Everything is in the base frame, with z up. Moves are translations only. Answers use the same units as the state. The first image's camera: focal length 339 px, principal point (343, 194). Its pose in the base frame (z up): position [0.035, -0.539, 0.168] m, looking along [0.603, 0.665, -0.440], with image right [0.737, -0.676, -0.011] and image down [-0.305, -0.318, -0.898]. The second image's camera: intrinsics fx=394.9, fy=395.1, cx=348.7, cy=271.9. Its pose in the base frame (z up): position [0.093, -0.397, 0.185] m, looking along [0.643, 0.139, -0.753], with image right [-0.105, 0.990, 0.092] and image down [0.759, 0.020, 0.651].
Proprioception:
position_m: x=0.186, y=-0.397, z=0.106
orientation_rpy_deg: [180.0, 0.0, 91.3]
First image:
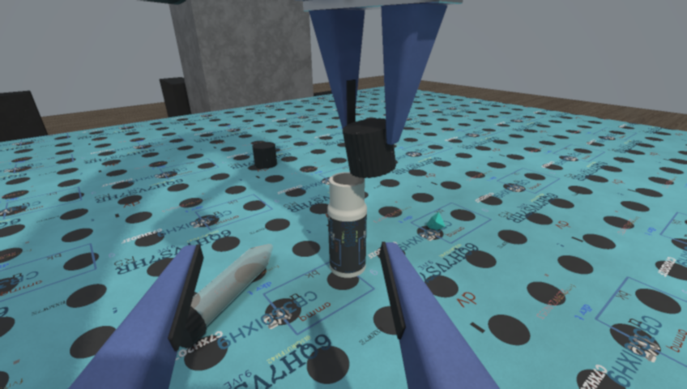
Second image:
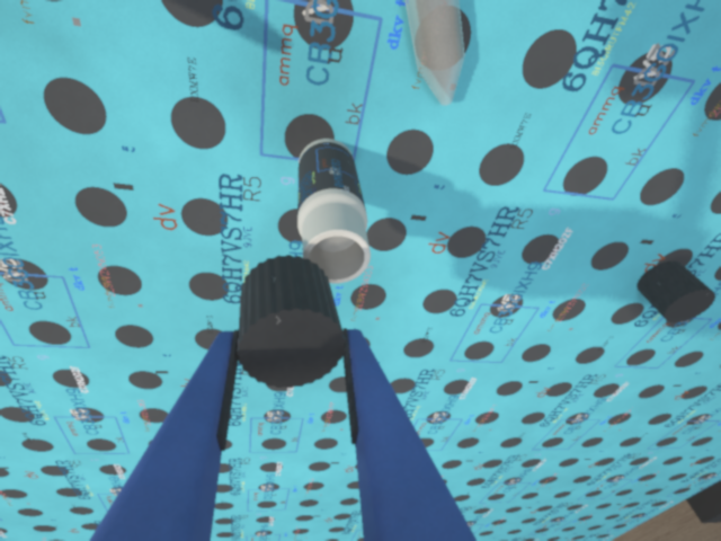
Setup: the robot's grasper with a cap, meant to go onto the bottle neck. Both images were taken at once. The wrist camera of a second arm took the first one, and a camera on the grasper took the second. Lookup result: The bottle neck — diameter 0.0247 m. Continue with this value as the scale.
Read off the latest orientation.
[180.0, 0.0, 91.3]

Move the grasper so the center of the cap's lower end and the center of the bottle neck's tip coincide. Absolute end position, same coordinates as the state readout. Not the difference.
x=0.179, y=-0.379, z=0.095
